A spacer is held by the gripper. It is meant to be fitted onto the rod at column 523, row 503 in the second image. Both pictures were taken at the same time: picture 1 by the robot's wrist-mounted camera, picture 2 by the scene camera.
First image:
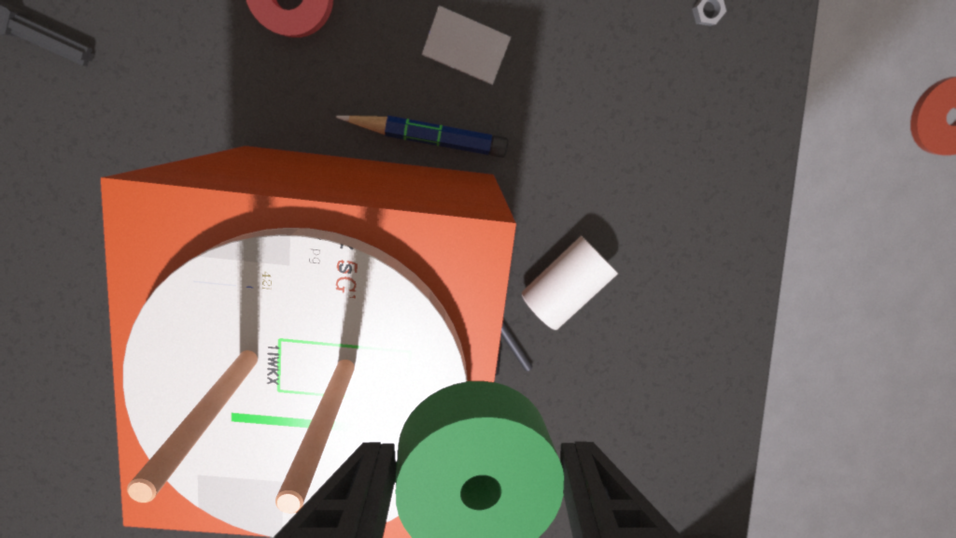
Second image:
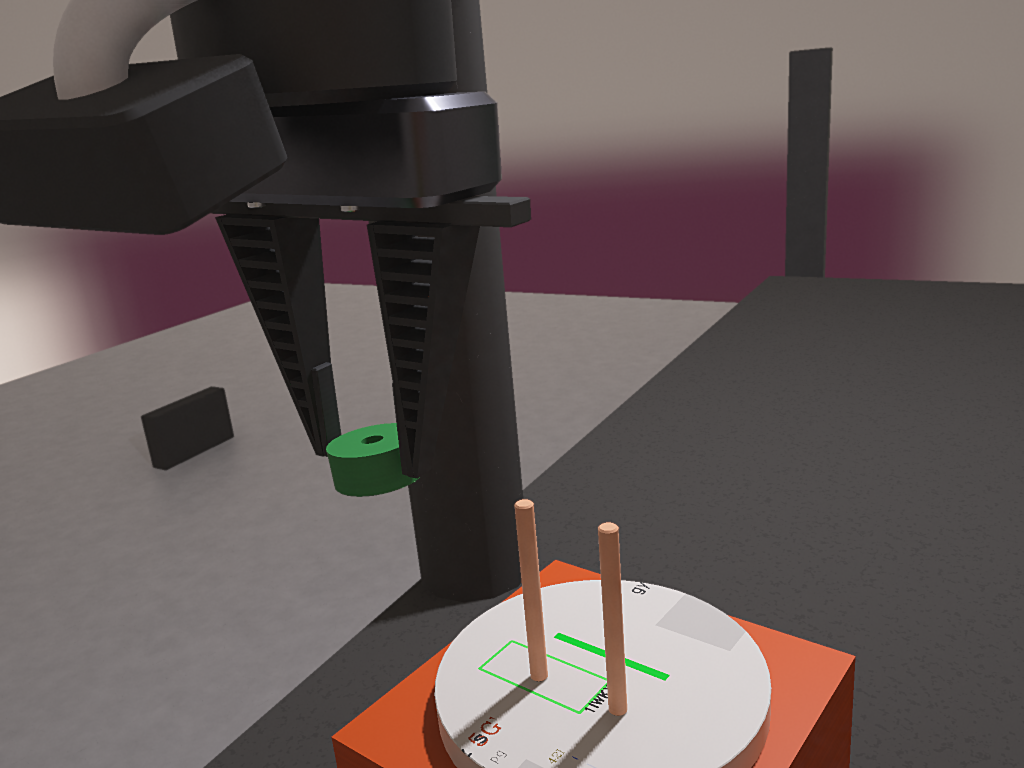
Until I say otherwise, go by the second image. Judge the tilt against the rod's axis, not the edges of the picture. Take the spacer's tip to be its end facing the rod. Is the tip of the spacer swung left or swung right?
It's swung right.

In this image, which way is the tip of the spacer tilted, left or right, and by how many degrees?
Right, 3 degrees

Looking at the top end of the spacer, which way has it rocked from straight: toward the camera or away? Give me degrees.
Away from the camera, 3°

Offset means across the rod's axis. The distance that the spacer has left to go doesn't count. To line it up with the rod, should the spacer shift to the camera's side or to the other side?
the camera's side

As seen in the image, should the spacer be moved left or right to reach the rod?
Right
